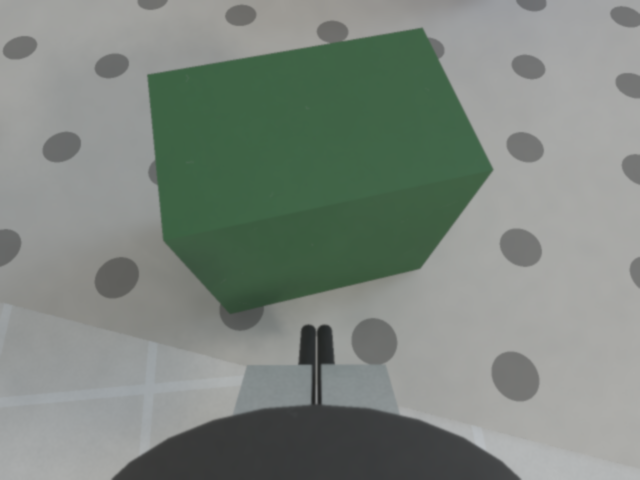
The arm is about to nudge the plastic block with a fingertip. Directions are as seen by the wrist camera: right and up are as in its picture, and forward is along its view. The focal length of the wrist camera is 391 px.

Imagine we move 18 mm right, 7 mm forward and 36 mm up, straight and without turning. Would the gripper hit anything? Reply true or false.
true

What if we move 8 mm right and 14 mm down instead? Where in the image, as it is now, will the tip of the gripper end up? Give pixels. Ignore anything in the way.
[345, 393]

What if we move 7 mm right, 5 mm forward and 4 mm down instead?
[341, 357]
